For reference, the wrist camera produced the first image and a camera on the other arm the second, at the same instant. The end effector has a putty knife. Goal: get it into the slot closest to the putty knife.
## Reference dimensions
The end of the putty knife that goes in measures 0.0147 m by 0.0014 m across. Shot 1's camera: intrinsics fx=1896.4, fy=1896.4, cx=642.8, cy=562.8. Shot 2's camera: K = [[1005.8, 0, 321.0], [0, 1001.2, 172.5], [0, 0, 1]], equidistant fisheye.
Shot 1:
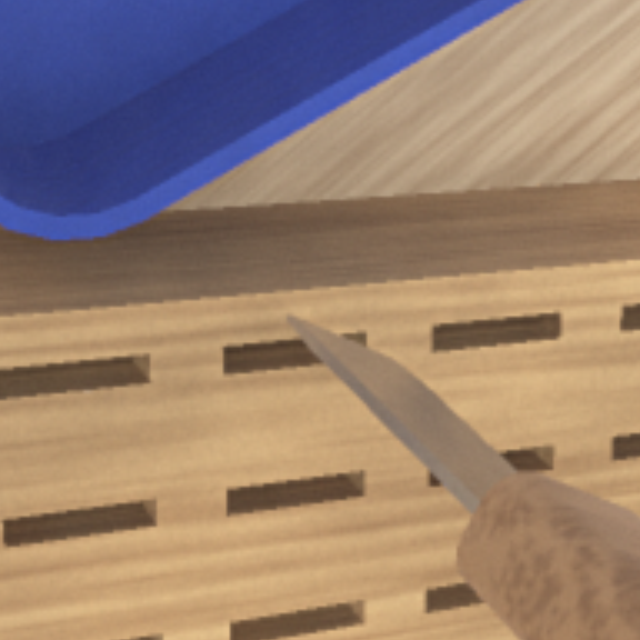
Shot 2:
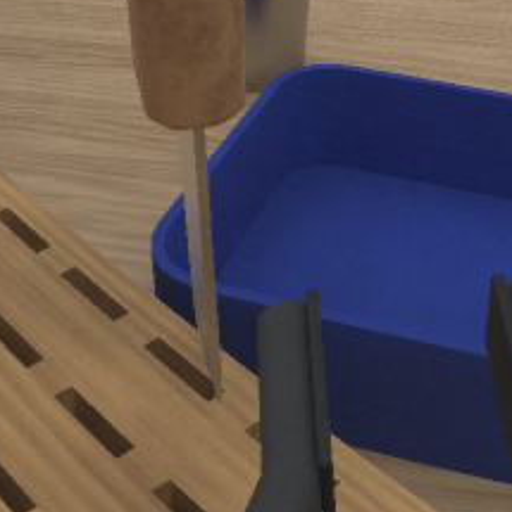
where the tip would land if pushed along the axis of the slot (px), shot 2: [210, 377]
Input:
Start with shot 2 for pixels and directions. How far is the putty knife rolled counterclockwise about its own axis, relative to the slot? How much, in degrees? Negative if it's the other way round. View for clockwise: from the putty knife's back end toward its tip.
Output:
-29
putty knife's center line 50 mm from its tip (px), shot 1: [546, 540]
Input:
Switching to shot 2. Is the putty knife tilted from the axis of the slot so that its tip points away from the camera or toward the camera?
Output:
away
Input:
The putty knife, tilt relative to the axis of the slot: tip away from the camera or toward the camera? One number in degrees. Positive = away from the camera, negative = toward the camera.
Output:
3
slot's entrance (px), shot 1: [295, 353]
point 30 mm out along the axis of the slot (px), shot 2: [169, 213]
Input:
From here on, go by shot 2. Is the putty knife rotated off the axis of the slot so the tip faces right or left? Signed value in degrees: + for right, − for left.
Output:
1
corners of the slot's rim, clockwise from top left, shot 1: [222, 346], [366, 331], [366, 359], [223, 375]
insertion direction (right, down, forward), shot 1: [-0.47, -0.42, 0.78]
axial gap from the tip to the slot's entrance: 2 mm
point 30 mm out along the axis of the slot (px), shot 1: [393, 454]
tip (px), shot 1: [340, 339]
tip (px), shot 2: [209, 367]
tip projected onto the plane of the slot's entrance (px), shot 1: [334, 332]
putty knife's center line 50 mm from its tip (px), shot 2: [188, 90]
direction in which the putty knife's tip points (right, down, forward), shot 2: [-0.02, 0.80, 0.60]
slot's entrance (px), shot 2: [182, 368]
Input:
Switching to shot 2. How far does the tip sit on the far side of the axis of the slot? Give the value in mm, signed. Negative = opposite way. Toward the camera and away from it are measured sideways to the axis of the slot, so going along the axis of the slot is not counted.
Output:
-2
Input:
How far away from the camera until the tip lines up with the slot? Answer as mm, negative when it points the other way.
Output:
2
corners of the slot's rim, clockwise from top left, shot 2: [142, 346], [158, 336], [225, 391], [208, 402]
